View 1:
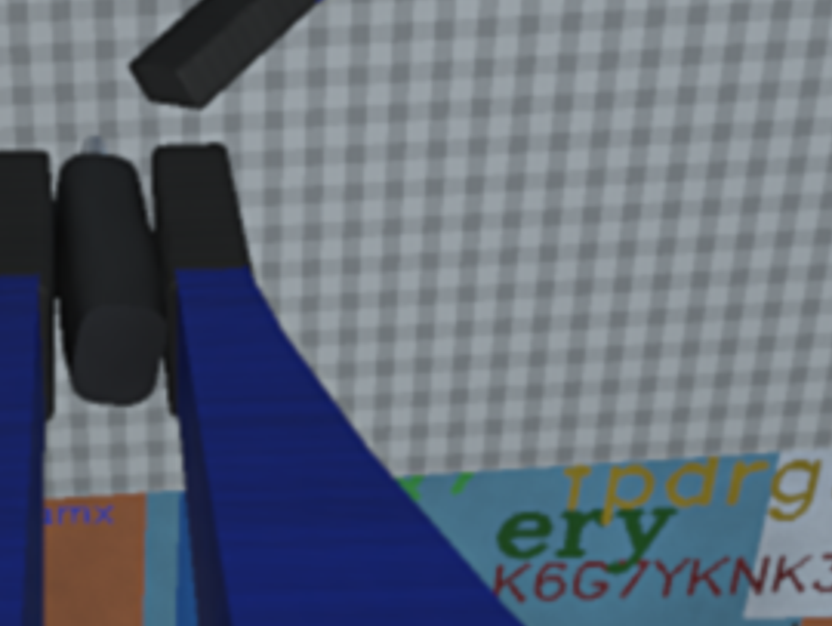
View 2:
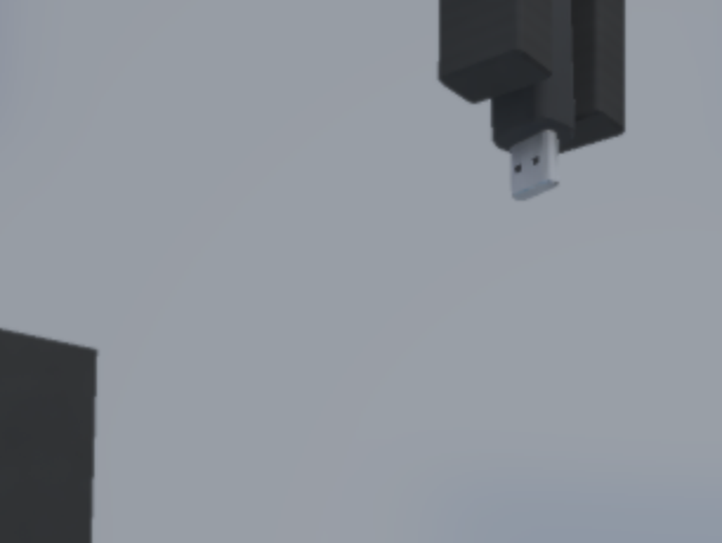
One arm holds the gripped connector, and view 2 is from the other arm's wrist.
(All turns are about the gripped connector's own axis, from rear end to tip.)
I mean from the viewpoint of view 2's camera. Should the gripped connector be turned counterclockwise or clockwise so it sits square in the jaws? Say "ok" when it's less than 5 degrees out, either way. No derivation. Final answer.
clockwise
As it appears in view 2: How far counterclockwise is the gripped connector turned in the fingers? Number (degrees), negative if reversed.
11
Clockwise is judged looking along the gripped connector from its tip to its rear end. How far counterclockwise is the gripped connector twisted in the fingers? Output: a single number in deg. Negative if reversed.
11
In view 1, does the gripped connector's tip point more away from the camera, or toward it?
away
